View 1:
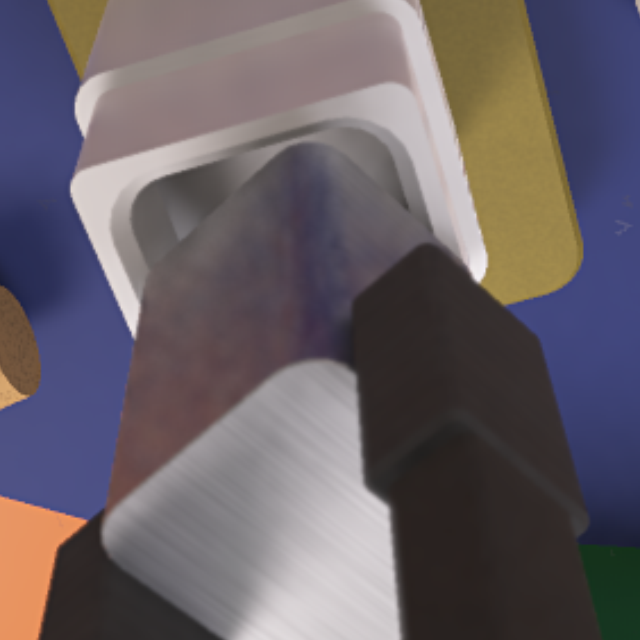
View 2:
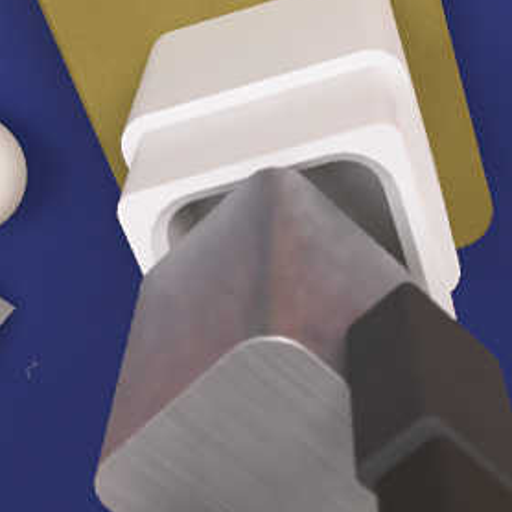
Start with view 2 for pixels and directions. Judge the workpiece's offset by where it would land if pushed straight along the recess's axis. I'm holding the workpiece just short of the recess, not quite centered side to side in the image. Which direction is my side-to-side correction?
Rightward.
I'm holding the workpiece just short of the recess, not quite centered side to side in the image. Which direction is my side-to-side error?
Leftward.
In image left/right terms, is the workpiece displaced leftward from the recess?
Yes
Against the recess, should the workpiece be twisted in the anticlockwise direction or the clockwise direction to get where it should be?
clockwise
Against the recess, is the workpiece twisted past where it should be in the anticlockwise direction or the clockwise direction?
anticlockwise
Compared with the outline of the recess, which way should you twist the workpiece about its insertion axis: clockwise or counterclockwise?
Twist it clockwise.
